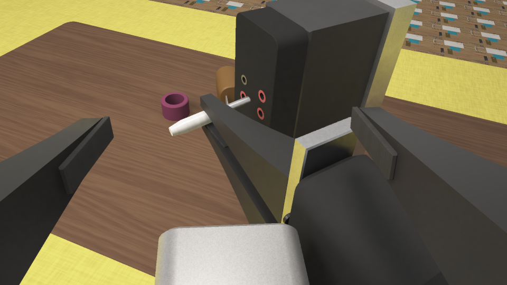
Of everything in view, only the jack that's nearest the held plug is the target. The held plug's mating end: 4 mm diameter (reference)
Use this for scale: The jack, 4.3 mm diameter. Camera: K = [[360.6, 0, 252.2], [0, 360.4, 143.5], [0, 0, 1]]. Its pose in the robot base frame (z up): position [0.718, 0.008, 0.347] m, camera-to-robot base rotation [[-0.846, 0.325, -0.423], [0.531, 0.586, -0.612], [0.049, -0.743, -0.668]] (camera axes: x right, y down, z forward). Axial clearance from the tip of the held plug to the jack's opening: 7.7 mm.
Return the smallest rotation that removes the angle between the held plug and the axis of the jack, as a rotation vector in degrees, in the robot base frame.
[0, -6, 0]
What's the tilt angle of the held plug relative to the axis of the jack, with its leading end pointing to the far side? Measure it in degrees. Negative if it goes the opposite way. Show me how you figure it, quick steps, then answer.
If it were straight, the held plug would be seen about 63° from end-on
It's seen about 67° from end-on
Its tail end leans 67 - 63 = 4° to the far side, so its leading end points to the near side
Answer: -4
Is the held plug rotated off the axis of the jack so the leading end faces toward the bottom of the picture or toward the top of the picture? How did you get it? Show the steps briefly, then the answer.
Leading end at [249, 99]
30 mm back along its center line: [201, 118]
If it were straight, that would be at [201, 114]
The difference has a component of 4.4 px toward the bottom of the picture
At about 1.89 px/mm, that's 4.4 / 1.89 = 2.3 mm
Its tail end leans asin(2.3 / 30) = 4° that way, so its leading end points toward the top of the picture
Answer: Up
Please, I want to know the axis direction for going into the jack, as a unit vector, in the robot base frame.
[-1.00, 0.00, 0.00]
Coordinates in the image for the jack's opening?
[261, 96]
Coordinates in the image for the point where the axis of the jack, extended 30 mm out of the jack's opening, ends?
[215, 111]
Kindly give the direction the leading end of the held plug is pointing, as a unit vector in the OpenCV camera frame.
[0.85, -0.40, 0.36]
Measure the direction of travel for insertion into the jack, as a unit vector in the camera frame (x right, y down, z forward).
[0.85, -0.32, 0.42]
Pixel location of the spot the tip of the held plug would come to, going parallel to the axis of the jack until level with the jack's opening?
[260, 95]
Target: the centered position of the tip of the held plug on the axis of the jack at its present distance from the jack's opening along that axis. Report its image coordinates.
[250, 100]
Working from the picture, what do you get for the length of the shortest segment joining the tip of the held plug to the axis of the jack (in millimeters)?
1.1 mm
